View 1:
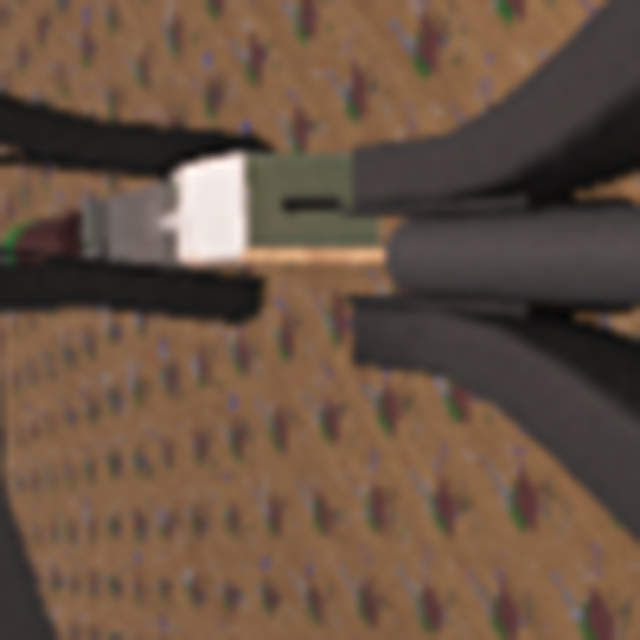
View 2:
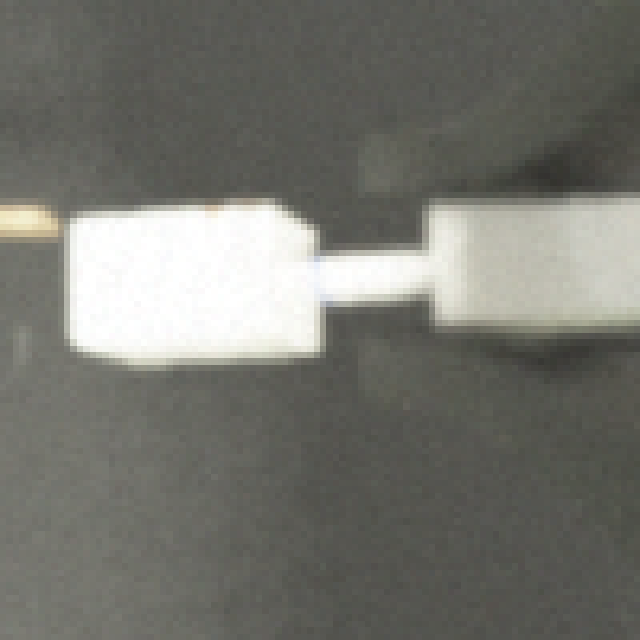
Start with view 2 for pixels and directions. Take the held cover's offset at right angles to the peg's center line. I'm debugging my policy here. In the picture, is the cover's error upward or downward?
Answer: Downward
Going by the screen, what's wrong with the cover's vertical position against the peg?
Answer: It's low
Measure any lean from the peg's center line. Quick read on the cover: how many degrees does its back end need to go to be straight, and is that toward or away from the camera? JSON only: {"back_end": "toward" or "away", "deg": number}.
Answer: {"back_end": "away", "deg": 6}
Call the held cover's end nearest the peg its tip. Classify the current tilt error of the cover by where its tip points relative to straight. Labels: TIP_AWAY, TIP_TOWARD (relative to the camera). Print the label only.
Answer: TIP_AWAY
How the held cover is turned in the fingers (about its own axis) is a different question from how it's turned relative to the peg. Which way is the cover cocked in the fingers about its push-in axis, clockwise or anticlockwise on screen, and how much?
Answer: clockwise, 8°
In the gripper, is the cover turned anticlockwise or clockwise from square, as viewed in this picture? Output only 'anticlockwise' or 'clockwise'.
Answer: clockwise
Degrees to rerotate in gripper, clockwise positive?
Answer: -8°
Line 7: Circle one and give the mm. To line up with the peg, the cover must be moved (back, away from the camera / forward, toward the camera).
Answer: Forward, toward the camera, 4.7 mm
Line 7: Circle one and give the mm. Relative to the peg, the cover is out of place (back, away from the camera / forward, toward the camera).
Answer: Back, away from the camera, 4.7 mm
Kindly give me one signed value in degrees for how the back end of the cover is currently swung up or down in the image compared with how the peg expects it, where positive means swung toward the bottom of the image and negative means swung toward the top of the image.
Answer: -4°
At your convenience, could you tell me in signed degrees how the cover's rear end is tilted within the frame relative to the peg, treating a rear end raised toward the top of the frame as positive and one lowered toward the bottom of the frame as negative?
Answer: +4°
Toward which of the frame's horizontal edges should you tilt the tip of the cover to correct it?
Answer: Toward the top edge
